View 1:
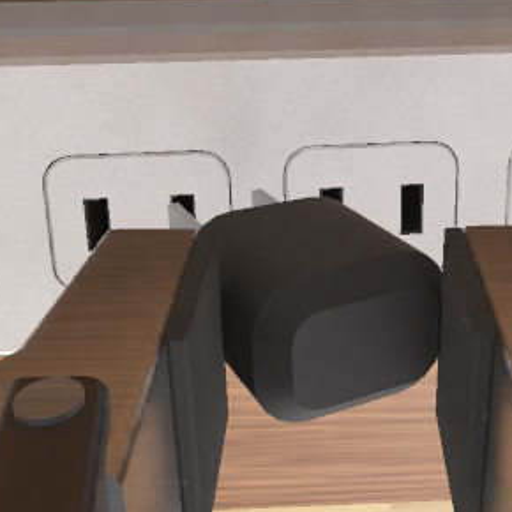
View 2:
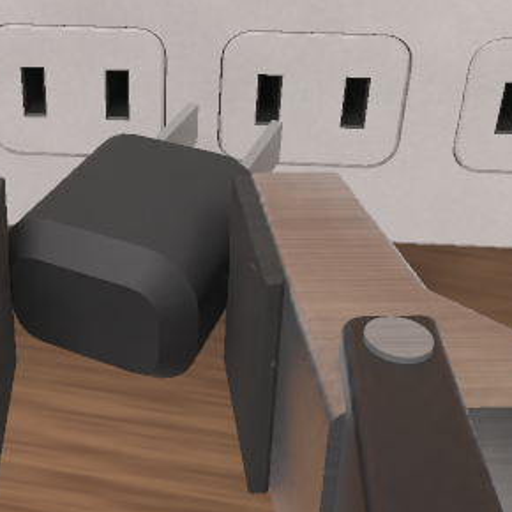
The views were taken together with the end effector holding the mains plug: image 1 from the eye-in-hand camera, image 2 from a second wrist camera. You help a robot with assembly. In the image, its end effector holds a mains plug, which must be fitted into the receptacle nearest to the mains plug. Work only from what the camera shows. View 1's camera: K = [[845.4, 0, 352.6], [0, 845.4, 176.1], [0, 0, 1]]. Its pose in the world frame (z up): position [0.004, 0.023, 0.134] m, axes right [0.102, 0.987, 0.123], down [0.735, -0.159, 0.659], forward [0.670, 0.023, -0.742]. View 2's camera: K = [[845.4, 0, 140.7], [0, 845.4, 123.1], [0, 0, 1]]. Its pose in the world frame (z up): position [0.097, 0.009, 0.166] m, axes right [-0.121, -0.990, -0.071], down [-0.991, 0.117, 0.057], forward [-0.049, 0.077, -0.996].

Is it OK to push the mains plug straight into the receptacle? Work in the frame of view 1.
Not yet. Tilt the mains plug's rear end 21° to the left and 5° away from the viewer, pivoting on its tip. Move the mains plug 10.5 mm to the left and 5.0 mm away from the viewer. Then slide it straight in.
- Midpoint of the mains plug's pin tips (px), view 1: (215, 215)
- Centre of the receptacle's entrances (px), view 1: (141, 222)
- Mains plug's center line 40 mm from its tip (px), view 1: (345, 327)
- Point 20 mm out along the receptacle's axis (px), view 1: (125, 276)
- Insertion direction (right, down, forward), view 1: [-0.13, -0.30, 0.95]
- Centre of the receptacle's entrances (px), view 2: (311, 102)
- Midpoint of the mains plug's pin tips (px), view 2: (234, 130)
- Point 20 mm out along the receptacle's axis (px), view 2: (327, 170)
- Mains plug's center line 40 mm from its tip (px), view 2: (106, 287)
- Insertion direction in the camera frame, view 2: [0.08, -0.46, 0.88]
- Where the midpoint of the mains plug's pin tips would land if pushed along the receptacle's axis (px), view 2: (233, 113)
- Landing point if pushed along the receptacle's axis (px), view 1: (216, 204)
